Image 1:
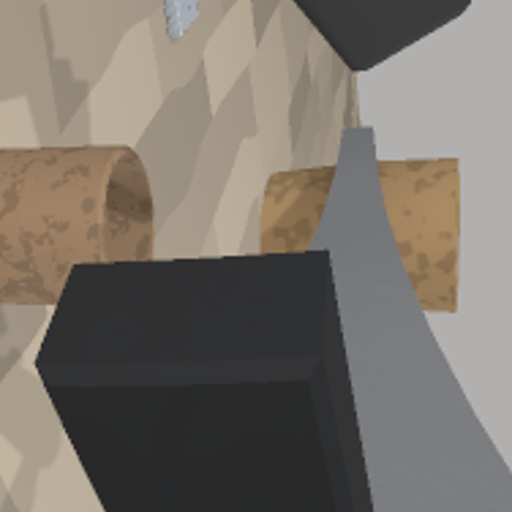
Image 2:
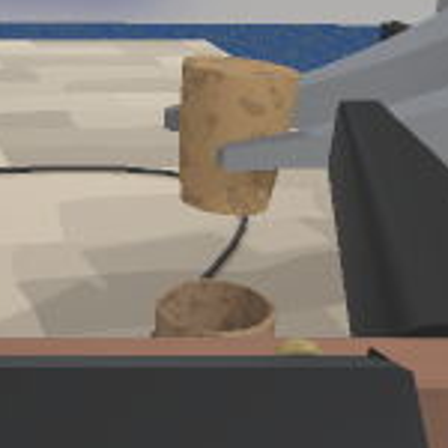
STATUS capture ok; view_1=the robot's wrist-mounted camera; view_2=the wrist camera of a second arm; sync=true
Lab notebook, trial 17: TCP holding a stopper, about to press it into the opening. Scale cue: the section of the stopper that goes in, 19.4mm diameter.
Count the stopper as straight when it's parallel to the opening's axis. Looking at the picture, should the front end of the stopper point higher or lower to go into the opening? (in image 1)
lower
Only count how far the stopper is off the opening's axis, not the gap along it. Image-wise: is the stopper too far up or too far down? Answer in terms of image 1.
Too far down
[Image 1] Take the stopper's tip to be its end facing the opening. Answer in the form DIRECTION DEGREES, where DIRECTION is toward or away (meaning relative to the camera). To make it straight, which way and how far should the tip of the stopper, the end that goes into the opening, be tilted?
toward 2.1
